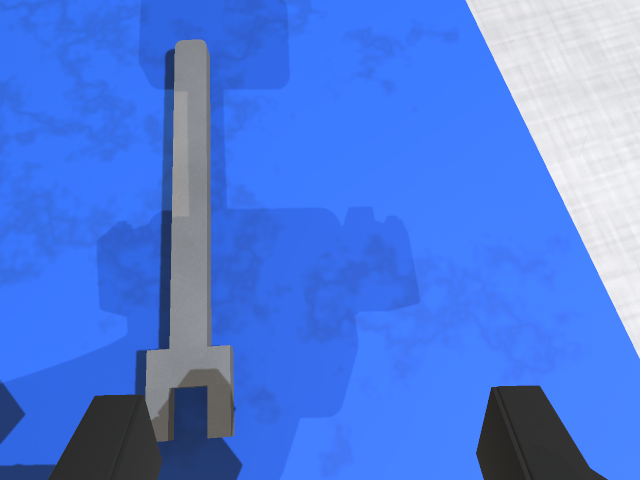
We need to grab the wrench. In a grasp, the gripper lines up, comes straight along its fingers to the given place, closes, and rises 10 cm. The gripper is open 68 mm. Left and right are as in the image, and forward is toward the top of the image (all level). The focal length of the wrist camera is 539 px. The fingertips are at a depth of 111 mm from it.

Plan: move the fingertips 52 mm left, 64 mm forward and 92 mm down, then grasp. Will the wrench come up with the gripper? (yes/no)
yes

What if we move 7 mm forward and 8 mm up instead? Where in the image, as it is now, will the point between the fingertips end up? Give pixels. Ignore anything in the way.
[316, 388]

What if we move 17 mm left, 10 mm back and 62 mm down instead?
[264, 451]

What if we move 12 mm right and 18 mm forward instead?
[372, 337]

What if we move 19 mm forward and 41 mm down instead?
[318, 350]

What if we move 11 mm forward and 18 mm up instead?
[318, 363]

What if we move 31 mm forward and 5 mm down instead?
[318, 282]
